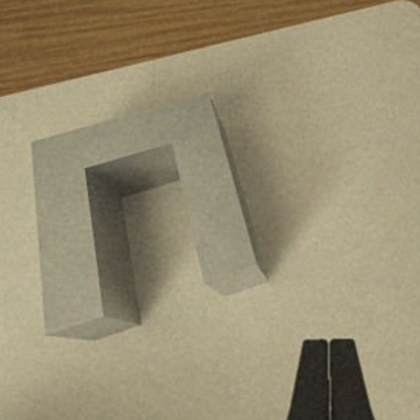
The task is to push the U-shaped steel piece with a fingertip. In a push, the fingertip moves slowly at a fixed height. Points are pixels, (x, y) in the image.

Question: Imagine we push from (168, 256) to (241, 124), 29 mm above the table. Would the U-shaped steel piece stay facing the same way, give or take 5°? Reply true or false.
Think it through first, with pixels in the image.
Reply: In the image, it goes mostly up.
The center of mass is at (150, 202). Projected to the push's height, it's at (140, 192).
The push's line passes right of the center of mass.
Pushing up, right of the center of mass, turns it counterclockwise.
Answer: false
